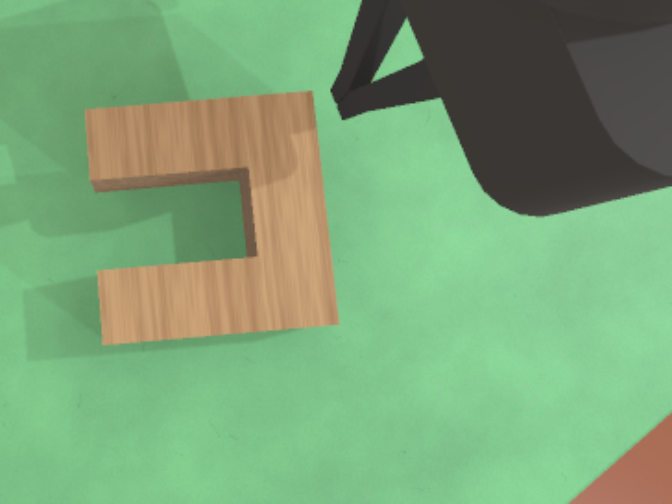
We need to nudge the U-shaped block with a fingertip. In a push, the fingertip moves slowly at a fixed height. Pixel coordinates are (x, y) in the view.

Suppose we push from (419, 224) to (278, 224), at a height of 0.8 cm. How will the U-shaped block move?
It slides along with almost no turn.
